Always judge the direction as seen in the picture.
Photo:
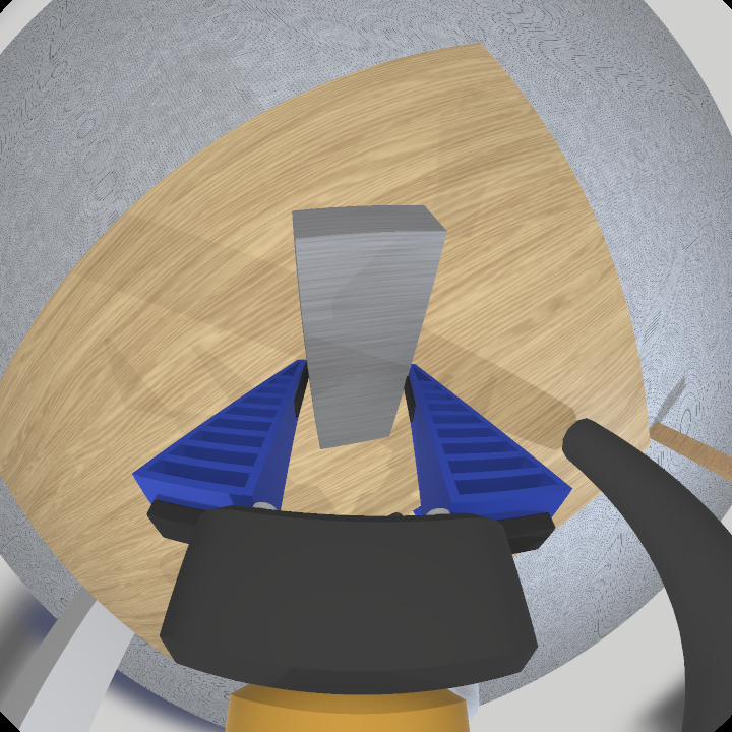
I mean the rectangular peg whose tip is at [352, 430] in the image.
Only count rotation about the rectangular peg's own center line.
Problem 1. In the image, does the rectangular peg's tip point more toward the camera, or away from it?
away

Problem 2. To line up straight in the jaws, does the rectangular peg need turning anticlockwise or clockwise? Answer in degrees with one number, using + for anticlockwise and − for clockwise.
-14
